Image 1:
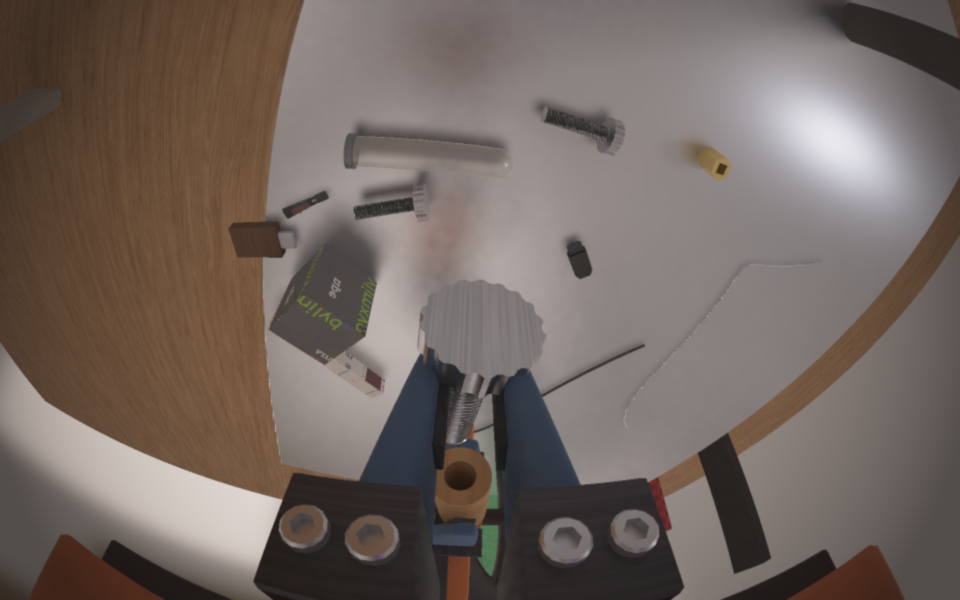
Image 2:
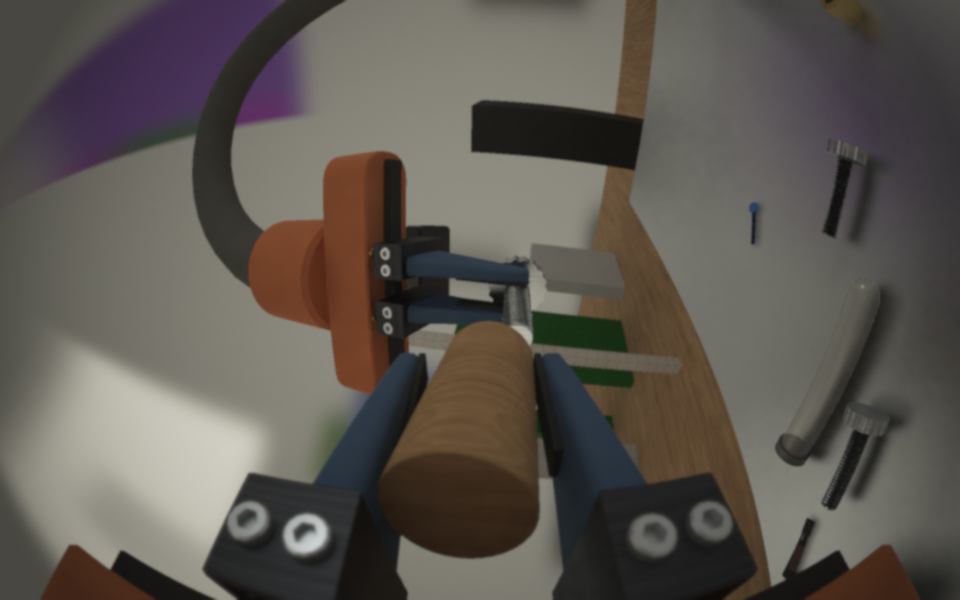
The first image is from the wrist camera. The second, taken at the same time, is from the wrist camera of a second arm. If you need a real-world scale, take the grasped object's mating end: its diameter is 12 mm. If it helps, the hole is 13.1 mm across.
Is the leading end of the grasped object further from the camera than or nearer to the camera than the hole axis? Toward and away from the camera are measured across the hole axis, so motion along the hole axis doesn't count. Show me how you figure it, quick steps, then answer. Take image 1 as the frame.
Image 1: tip at [452, 430], hole at [460, 475]
Image 2: tip at [517, 338], hole at [489, 363]
Let g be the gap along the axis, d the offset away from image 1's camera, and s the offset to the right in image 1
s ≈ -1.5 mm
In image 1 it looks 16.2 mm out along the axis: 0.31 g + 0.95 d + 0.01 s = 16.2
In image 2 it looks 10.6 mm out along the axis: 0.42 g + 0.06 d + 0.91 s = 10.6
Solving: g = 27.3 mm, d = 8.2 mm
So: Further
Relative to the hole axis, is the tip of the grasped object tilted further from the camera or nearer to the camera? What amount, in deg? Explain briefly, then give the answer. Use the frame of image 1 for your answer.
If it were straight, the grasped object would be seen about 26° from end-on
It's seen about 25° from end-on
Its back end leans 26 - 25 = 1° nearer to the camera, so its tip points further from the camera
So: Further, 1 degree
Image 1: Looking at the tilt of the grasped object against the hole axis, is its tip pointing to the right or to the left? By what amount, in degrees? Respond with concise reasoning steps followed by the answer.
Tip at [452, 430]
50 mm back along its center line: [478, 343]
If it were straight, that would be at [446, 338]
The difference has a component of 31.5 px to the right
At about 4.21 px/mm, that's 31.5 / 4.21 = 7.5 mm
Its back end leans asin(7.5 / 50) = 9° that way, so its tip points to the left
So: Left, 9 degrees
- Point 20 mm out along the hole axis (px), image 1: [459, 458]
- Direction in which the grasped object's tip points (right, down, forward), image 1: [-0.18, 0.69, 0.70]
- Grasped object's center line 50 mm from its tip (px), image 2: [517, 288]
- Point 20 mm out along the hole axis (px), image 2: [494, 338]
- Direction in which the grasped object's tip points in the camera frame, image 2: [-0.09, 0.40, -0.91]
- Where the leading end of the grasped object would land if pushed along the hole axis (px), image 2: [515, 371]
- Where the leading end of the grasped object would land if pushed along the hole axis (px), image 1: [455, 457]
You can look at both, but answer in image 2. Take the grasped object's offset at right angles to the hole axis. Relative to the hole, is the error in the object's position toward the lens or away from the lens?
Away from the lens
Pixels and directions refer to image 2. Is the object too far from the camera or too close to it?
Too far from the camera, by 1.7 mm.
